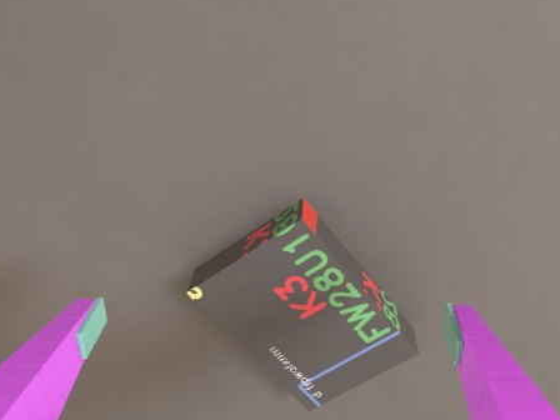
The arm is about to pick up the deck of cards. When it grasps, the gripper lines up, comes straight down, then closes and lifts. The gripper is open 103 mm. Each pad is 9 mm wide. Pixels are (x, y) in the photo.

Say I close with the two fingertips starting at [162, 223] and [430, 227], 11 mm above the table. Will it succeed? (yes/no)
no
